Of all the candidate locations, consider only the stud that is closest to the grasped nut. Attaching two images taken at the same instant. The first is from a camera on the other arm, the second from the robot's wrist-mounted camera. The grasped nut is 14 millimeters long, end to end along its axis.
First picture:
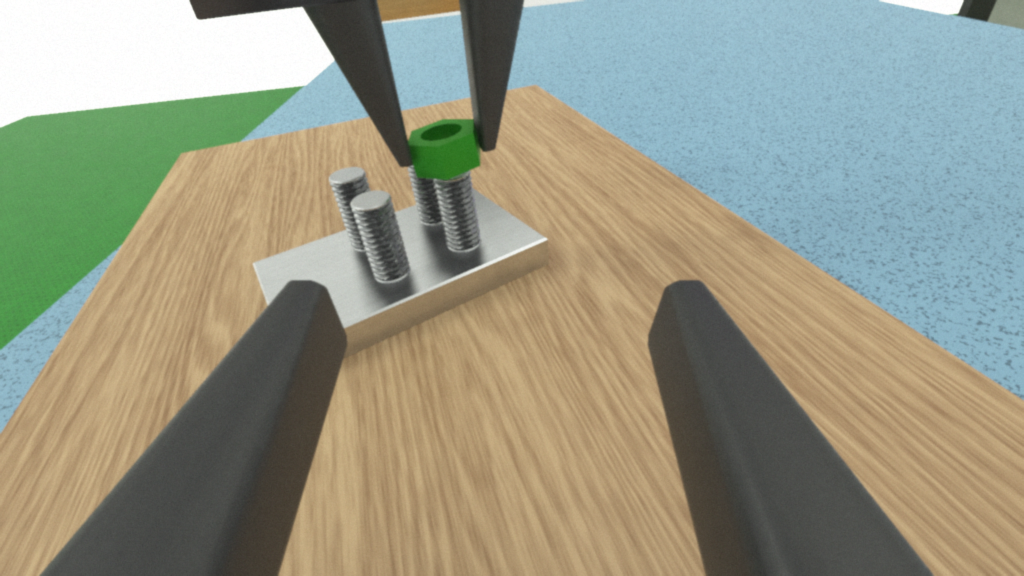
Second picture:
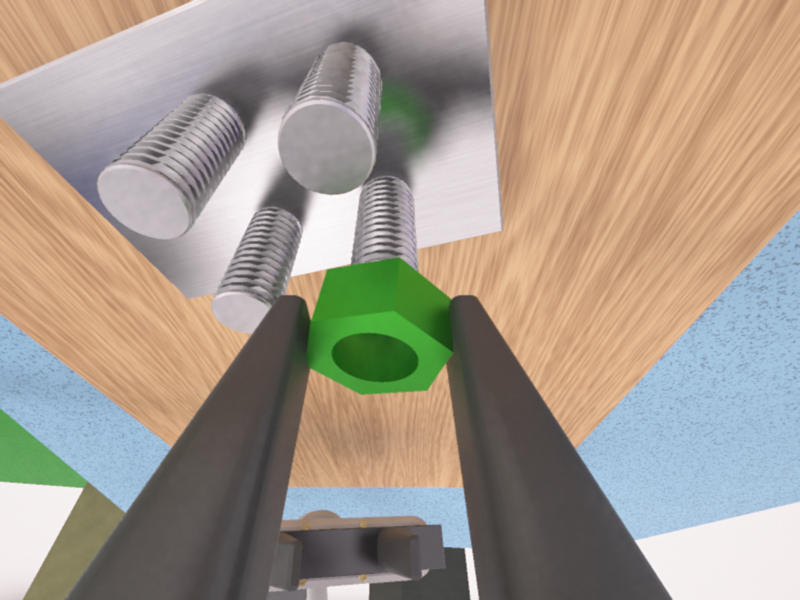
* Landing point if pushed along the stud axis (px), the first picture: (451, 173)
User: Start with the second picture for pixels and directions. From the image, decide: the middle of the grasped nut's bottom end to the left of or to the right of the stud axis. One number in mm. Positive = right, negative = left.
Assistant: -0.2
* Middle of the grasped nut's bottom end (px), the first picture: (449, 164)
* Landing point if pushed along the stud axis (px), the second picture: (382, 293)
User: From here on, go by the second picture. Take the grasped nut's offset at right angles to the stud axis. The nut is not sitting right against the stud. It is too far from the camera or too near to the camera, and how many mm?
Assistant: Too far from the camera, by 1.8 mm.
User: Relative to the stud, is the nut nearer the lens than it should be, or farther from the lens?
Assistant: Farther
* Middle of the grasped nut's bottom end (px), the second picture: (382, 306)
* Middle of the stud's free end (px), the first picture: (451, 171)
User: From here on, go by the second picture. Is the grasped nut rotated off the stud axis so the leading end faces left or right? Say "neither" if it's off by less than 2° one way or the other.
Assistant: Right
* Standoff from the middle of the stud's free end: 4.0 mm
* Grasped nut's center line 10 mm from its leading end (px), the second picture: (377, 344)
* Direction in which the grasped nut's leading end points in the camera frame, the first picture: [0.17, 0.77, 0.61]
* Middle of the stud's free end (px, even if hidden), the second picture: (383, 287)
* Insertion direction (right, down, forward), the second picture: [0.01, -0.73, 0.68]
